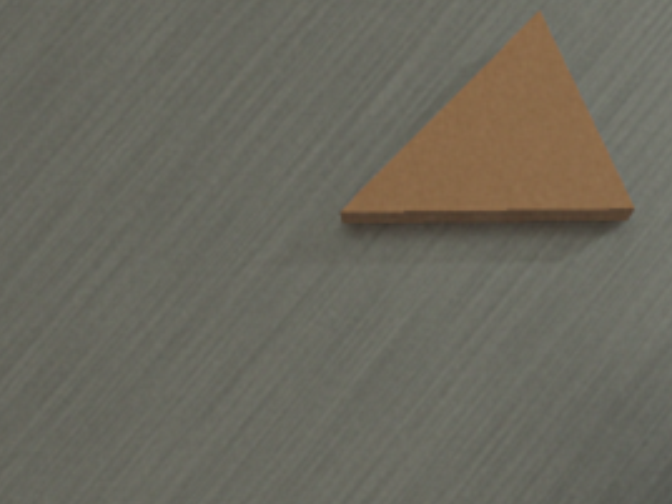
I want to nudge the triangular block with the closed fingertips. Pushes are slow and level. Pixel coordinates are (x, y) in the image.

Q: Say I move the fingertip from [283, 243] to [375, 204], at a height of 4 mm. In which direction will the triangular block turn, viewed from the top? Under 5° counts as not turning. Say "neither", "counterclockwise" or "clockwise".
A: neither
